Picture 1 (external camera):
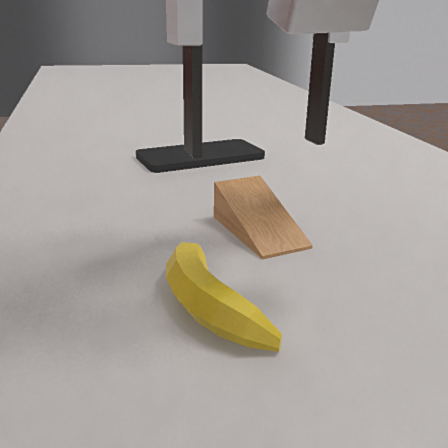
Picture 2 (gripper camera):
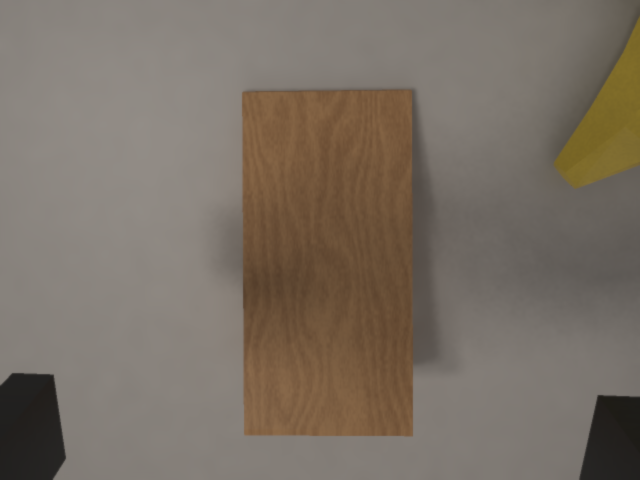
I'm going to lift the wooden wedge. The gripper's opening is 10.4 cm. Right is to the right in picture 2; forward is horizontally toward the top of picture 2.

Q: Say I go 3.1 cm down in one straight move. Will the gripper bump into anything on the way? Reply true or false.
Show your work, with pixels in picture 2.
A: Path of the gripper's tip: (322, 422) to (325, 344)
Height above the table: 7.0 cm to 3.9 cm
Nothing is in the way.
Answer: false
